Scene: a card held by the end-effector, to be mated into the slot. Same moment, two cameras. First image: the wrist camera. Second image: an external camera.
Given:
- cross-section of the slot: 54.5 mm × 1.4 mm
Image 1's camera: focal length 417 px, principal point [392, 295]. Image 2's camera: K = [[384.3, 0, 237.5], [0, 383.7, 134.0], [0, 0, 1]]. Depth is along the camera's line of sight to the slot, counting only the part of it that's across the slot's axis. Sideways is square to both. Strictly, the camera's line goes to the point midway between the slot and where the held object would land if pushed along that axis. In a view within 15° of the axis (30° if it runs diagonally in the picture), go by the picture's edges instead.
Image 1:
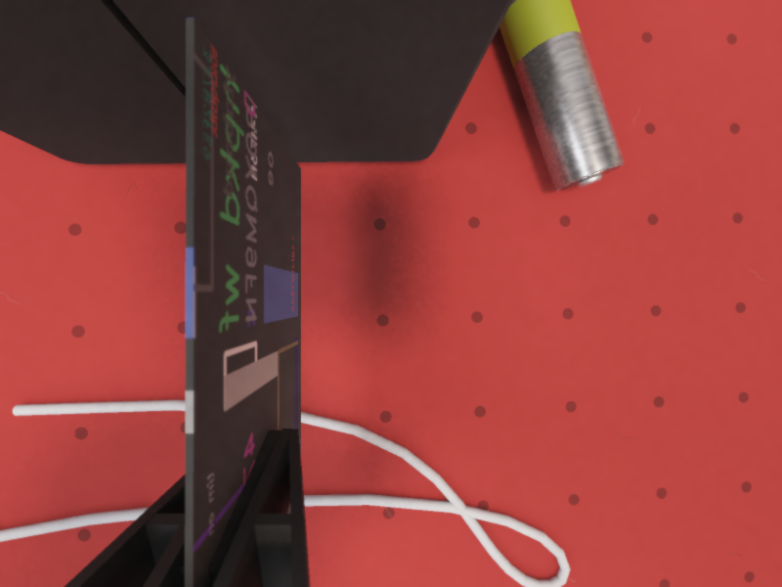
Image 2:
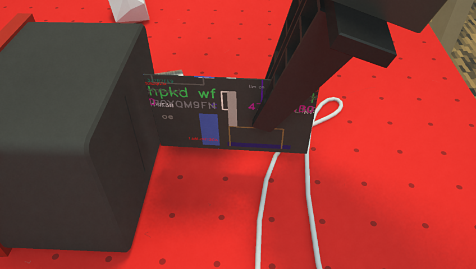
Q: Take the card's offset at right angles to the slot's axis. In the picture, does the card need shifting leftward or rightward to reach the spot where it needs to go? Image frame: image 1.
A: It needs shifting leftward.

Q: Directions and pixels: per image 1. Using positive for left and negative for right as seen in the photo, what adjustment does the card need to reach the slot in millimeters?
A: +12.8 mm

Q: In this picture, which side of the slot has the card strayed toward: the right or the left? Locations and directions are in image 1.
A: It has strayed toward the right.

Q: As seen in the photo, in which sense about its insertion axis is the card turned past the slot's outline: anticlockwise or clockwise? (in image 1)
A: anticlockwise

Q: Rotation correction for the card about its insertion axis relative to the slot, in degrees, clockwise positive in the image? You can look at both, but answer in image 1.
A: +4.5

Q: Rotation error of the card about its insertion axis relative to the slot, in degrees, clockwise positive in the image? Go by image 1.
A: -4.5

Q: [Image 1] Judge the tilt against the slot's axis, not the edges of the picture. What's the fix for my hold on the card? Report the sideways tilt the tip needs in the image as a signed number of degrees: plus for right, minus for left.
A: -1.9°

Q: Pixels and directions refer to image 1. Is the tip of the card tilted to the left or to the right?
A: The tip is tilted to the right.

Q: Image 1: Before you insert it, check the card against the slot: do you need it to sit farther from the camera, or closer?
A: Farther
